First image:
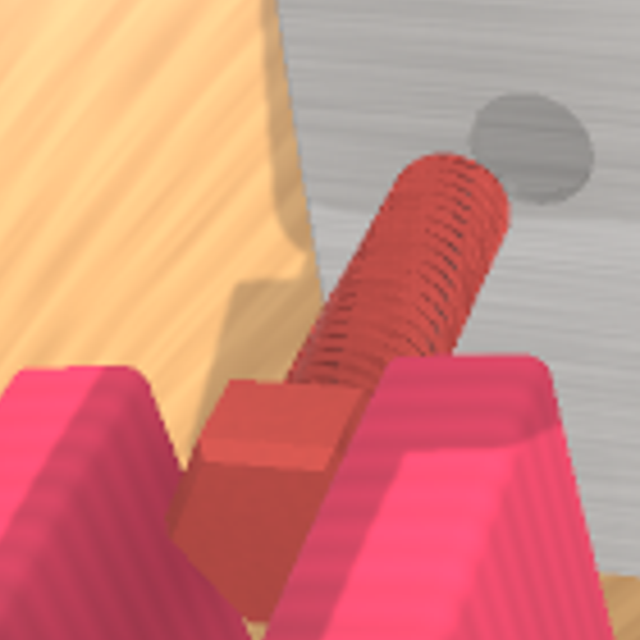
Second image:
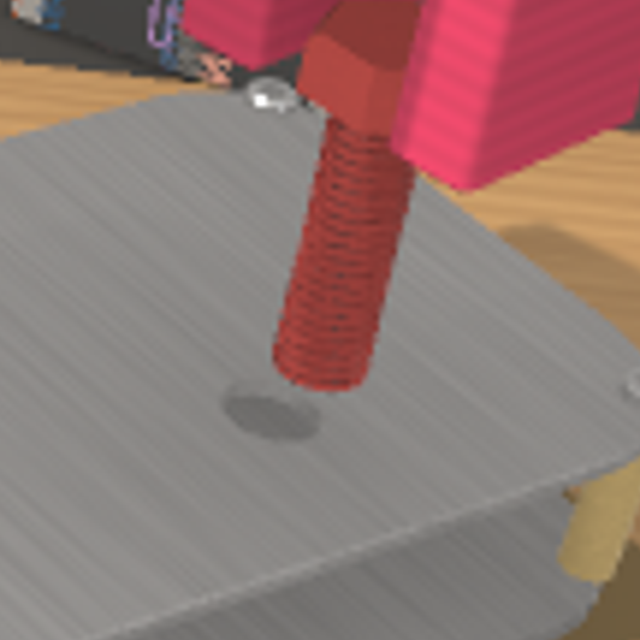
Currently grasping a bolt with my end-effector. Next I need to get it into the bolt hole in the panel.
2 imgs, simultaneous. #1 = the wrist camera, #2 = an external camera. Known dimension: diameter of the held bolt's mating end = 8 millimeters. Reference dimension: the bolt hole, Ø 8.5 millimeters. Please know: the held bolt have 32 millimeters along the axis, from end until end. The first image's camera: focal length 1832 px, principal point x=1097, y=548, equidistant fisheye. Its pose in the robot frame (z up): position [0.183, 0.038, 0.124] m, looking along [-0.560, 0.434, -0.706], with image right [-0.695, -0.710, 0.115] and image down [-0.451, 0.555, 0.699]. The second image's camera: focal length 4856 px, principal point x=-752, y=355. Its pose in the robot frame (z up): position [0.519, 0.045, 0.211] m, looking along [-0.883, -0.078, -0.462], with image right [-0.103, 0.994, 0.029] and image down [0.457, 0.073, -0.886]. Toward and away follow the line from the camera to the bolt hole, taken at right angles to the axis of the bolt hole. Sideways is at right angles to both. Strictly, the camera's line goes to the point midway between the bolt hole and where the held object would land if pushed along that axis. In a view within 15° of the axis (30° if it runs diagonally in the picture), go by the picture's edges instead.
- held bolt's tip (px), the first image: x=452, y=204
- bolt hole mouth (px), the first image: x=530, y=149
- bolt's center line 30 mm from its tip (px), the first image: x=292, y=530
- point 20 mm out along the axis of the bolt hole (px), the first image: x=427, y=337
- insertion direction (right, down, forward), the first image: [0.06, -0.69, 0.72]
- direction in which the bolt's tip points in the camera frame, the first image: [0.00, -0.68, 0.74]
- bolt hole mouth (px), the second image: x=271, y=410
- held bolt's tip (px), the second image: x=318, y=367
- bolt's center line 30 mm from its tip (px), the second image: x=395, y=51
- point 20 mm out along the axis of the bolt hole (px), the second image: x=332, y=212
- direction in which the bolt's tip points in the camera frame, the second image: [-0.08, 0.83, 0.56]
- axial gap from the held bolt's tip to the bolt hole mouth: 6.6 mm
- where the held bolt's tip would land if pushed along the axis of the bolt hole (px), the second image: x=299, y=431
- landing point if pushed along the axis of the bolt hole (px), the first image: x=485, y=149

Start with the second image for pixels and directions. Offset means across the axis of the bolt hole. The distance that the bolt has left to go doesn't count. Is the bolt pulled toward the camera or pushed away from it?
pulled

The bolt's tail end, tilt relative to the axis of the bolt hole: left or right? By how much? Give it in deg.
left, 3°

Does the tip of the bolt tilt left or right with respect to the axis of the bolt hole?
right

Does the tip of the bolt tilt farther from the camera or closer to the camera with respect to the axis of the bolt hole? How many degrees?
closer, 1°

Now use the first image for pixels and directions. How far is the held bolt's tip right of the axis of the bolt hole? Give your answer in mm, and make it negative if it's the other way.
-2.6
